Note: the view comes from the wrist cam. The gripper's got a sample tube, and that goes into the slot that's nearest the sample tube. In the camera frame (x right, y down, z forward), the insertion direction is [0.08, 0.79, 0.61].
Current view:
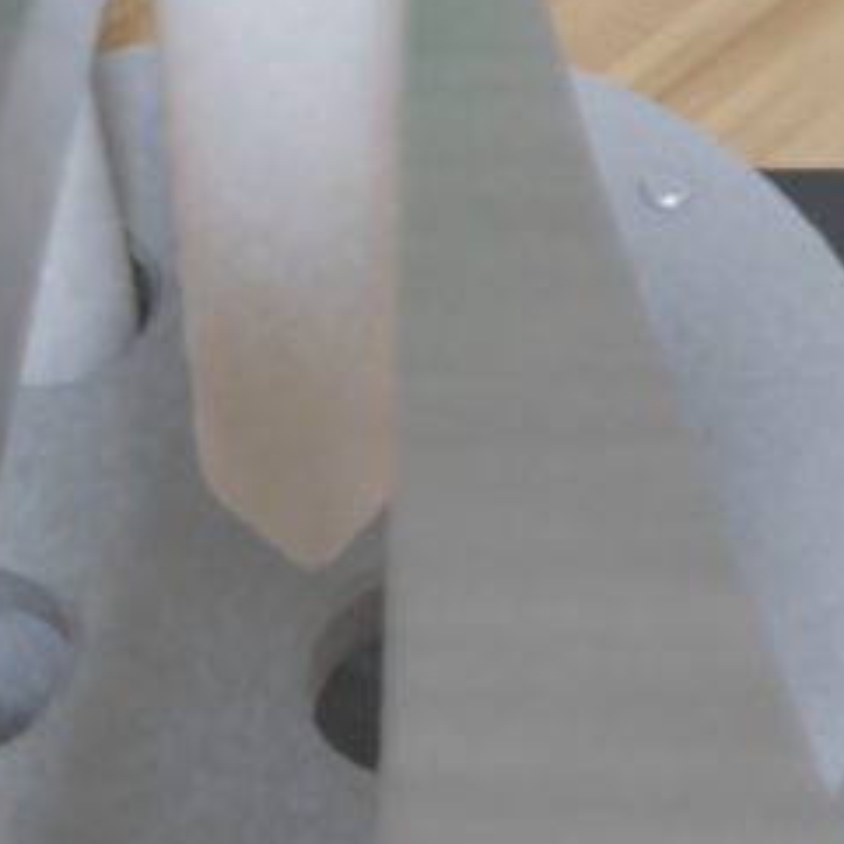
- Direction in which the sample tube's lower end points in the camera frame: [0.00, 0.72, 0.69]
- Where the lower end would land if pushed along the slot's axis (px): [333, 669]
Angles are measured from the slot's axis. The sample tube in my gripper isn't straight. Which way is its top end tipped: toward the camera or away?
Toward the camera.
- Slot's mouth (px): [422, 665]
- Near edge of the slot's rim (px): [439, 768]
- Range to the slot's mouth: 21.0 cm
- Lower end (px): [312, 545]
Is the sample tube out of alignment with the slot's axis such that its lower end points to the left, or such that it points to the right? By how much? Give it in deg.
4° left
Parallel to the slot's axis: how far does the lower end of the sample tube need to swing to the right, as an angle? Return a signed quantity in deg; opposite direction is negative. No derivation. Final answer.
4
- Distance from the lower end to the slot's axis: 6.6 mm
